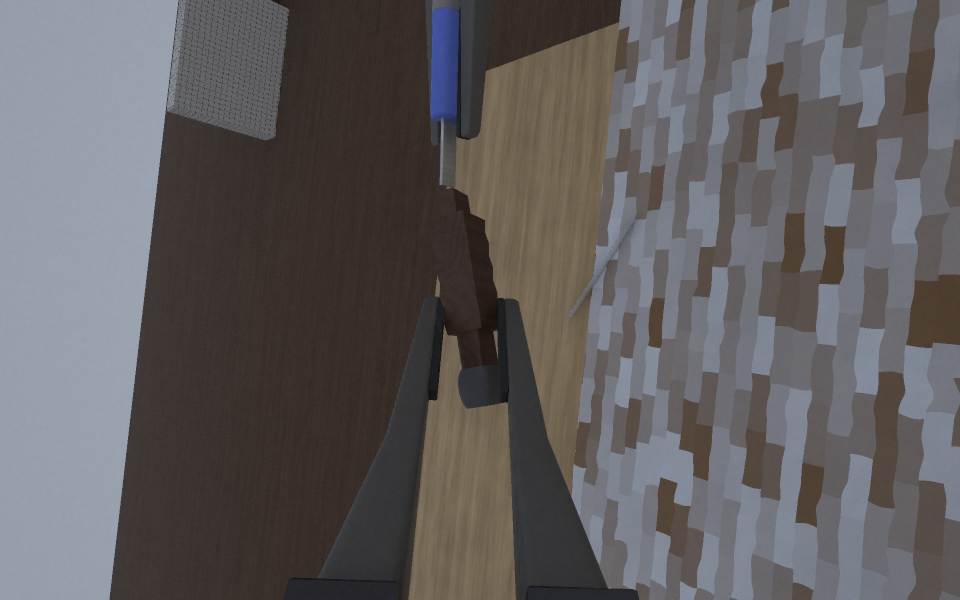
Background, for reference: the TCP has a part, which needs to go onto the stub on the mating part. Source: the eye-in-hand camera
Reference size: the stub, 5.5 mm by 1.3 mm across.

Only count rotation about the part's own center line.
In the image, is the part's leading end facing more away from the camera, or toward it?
away
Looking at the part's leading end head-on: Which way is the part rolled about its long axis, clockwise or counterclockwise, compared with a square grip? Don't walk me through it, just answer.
clockwise
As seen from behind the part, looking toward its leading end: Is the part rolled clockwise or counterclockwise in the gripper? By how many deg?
29 deg counterclockwise
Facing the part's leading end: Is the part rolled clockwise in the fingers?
yes
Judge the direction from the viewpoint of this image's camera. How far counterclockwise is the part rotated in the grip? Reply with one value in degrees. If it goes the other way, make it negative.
29
